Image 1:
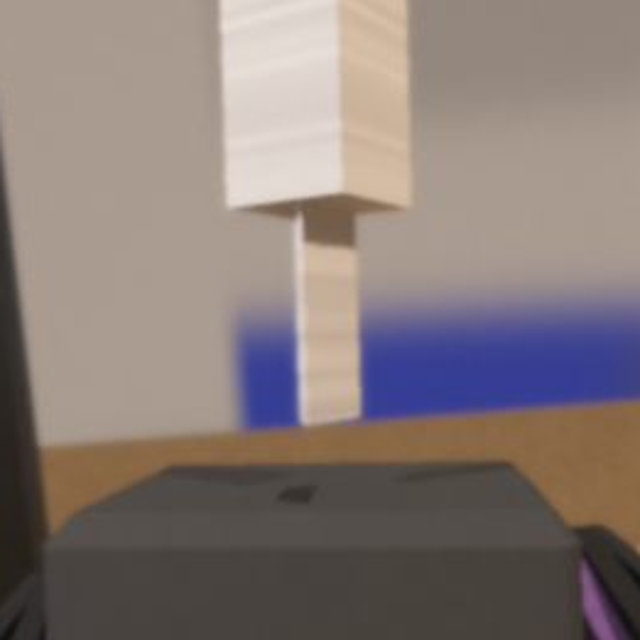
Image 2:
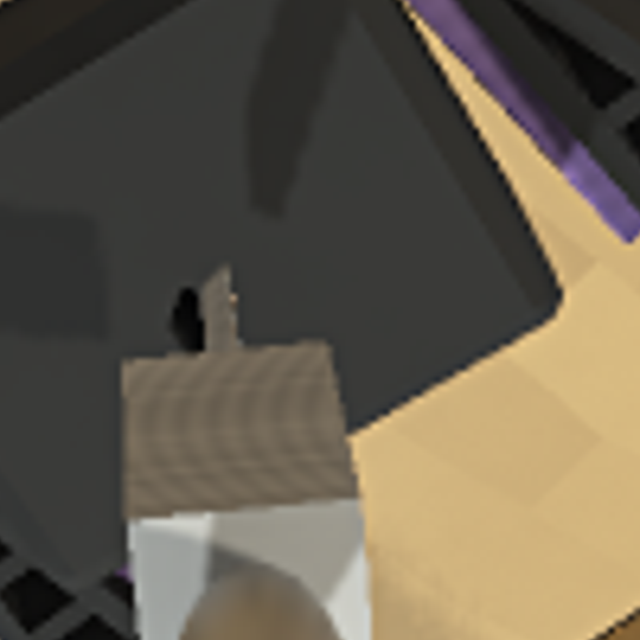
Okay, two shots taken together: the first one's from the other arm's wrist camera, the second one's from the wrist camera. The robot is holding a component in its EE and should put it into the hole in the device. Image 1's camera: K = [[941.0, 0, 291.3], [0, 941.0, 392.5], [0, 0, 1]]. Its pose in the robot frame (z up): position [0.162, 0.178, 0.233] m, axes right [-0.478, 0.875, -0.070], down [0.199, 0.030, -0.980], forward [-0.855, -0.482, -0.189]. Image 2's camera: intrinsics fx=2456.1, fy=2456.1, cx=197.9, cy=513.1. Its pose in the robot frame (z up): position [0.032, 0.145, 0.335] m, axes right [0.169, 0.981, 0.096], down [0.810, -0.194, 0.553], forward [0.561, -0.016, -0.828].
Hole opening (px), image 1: (297, 493)
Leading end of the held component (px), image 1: (327, 420)
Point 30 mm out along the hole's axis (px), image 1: (284, 80)
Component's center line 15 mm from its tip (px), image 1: (321, 223)
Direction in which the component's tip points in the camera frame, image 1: [0.03, 1.00, 0.05]
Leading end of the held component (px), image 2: (218, 327)
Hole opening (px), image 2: (212, 354)
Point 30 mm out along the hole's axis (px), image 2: (239, 597)
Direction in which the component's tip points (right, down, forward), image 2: [-0.04, -0.44, 0.90]
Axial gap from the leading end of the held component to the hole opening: 5 mm
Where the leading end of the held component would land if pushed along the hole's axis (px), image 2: (214, 294)
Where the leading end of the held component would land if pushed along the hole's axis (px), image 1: (328, 487)

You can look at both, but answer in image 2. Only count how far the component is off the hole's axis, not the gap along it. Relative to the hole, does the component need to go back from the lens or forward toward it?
Back from the lens, 4 mm.

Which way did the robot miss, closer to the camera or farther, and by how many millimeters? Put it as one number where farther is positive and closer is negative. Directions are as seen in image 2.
-4 mm

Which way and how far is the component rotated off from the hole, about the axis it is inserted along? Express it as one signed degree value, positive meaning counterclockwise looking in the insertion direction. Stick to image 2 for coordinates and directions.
-27°

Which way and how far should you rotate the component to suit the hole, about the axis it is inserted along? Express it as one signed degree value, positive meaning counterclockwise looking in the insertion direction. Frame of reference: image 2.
+27°
